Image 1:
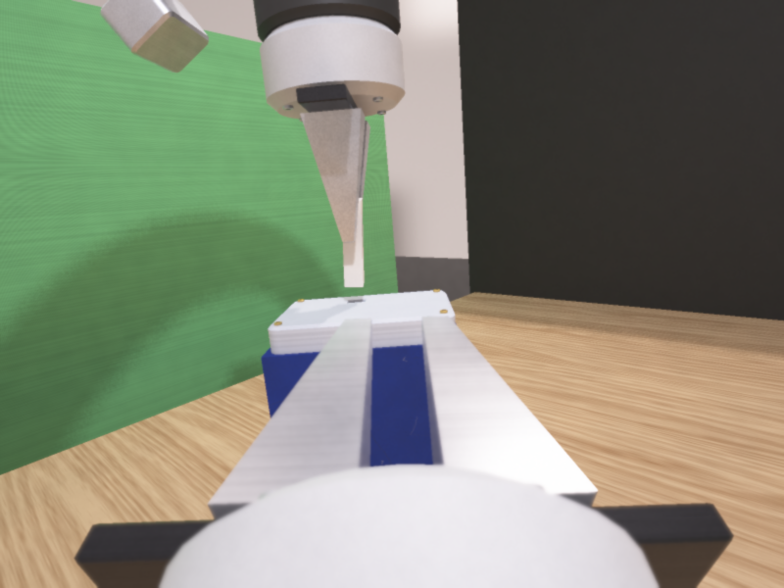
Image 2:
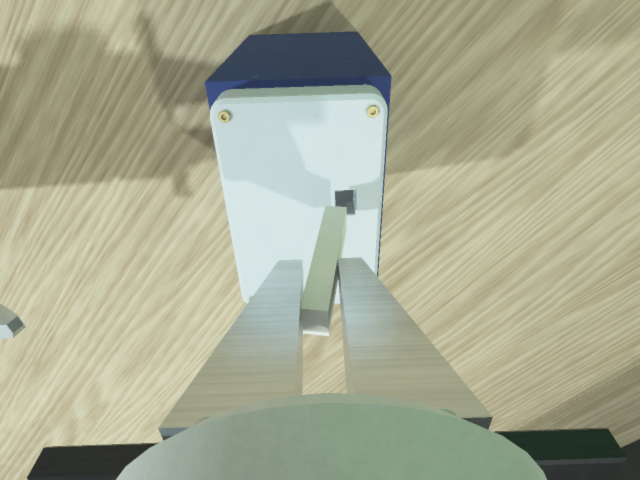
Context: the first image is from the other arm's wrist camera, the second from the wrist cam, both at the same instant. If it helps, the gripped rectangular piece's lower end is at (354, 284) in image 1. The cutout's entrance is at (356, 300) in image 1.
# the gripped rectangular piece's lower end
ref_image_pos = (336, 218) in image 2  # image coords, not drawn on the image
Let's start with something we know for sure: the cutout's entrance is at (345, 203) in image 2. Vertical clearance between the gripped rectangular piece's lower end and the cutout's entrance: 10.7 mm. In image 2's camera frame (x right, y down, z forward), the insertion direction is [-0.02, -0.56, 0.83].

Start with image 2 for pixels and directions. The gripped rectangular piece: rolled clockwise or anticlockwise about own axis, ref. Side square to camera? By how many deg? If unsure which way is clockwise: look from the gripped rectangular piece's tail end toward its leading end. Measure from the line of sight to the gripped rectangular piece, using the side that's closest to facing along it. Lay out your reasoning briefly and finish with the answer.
Across its leading end, its midline runs from (325, 217) to (346, 218)
Square to the camera, that would run from (325, 216) to (346, 220)
So it's rolled about 10° anticlockwise
=> Anticlockwise, 10°
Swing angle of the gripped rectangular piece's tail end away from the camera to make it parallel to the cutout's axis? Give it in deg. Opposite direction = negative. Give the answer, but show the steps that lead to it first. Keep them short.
Leading end at (336, 218)
30 mm back along its center line: (324, 274)
If it were straight, that would be at (341, 268)
The difference has a component of 5.3 px further from the camera
At about 2.55 px/mm, that's 5.3 / 2.55 = 2.1 mm
Its tail end leans asin(2.1 / 30) = 4° that way, so its leading end points nearer to the camera
=> -4
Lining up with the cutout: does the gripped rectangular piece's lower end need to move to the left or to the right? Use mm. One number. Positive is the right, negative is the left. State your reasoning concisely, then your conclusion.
Leading end at (336, 218), cutout at (345, 203)
Gap along the axis ≈ 10.7 mm
Pushed straight in, it lands at (334, 204)
Its miss has a component of 11.1 px to the left
Scale that way ≈ 2.57 px/mm
Offset = 11.1 / 2.57 = 4.3 mm
=> 4.3
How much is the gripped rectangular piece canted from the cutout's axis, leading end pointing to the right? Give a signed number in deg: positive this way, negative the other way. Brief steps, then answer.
Leading end at (336, 218)
30 mm back along its center line: (324, 274)
If it were straight, that would be at (341, 268)
The difference has a component of 17.6 px to the left
At about 3.24 px/mm, that's 17.6 / 3.24 = 5.4 mm
Its tail end leans asin(5.4 / 30) = 10° that way, so its leading end points to the right
=> 10
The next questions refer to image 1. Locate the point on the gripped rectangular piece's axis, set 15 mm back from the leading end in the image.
(353, 259)
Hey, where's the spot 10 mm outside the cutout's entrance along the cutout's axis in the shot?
(354, 284)
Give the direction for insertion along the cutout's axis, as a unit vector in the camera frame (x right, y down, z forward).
[0.08, 0.97, 0.22]
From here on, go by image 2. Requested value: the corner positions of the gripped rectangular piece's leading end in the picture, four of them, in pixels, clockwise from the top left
(325, 205), (346, 207), (346, 230), (326, 229)
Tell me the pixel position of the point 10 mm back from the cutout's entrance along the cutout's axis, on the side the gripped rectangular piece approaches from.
(347, 216)
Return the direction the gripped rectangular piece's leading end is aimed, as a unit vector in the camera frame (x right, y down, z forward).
[0.15, -0.63, 0.77]
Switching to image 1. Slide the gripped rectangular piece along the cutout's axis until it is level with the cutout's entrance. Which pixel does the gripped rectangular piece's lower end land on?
(356, 302)
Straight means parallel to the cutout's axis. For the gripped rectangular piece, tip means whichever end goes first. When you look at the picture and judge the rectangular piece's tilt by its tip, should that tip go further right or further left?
The tip should go further right.
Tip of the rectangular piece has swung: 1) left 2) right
1
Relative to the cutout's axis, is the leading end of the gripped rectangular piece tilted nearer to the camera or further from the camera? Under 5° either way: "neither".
Further
